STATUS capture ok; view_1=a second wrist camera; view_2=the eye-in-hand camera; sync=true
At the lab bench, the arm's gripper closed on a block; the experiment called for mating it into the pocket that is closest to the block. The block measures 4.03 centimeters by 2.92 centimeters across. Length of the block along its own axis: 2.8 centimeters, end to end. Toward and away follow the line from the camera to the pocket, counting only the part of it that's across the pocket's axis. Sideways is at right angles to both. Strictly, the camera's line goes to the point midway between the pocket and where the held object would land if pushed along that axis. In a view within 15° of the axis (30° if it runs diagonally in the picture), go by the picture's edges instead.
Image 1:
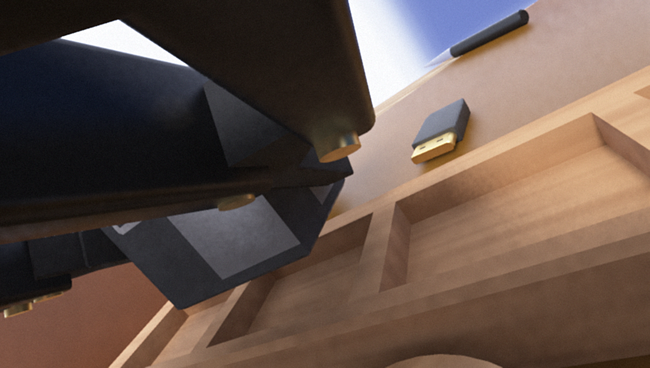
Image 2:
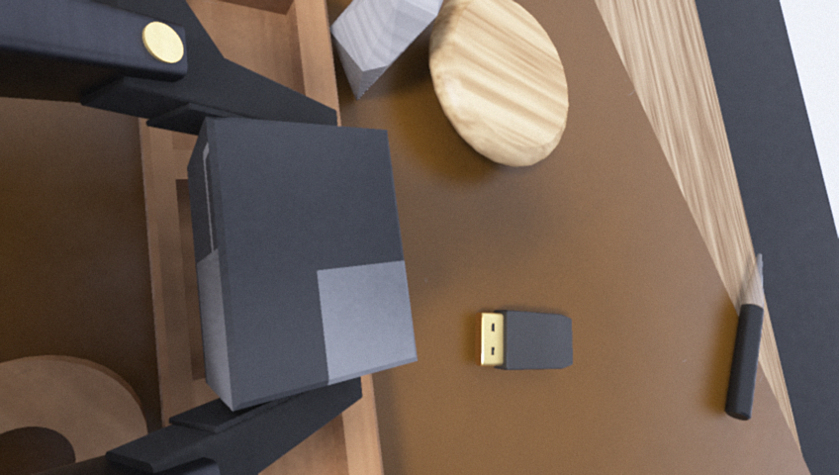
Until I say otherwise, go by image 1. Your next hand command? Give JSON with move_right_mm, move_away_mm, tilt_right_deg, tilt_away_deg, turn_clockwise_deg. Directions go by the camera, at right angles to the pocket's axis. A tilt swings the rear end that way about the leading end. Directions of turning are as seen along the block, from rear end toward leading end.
{"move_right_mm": -0.1, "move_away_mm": -0.3, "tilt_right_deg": 0, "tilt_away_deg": 0, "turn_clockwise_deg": 0}
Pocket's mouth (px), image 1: (292, 277)
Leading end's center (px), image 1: (267, 245)
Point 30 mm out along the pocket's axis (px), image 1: (213, 181)
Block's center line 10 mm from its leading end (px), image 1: (240, 213)
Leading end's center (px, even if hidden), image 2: (274, 264)
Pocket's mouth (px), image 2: (260, 269)
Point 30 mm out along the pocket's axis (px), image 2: (303, 255)
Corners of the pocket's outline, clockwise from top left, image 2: (175, 178), (315, 179), (334, 348), (192, 380)
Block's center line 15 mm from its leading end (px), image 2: (296, 257)
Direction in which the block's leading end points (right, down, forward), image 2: [-0.54, 0.15, 0.83]
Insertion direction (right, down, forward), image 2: [-0.54, 0.15, 0.83]
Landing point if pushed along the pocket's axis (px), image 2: (261, 268)
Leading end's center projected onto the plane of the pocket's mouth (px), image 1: (292, 276)
